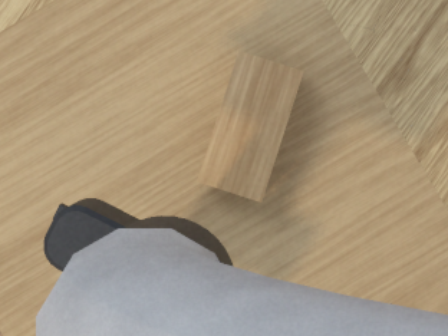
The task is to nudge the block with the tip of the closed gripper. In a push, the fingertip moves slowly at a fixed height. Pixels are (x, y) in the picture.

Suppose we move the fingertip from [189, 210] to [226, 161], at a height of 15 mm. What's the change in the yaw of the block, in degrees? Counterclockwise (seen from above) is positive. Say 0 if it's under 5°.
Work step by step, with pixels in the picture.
In the picture, it goes mostly up.
The center of mass is at [250, 125].
The push's line passes through the center of mass.
Pushing up, through the center of mass, slides it with almost no turn.
Answer: 0
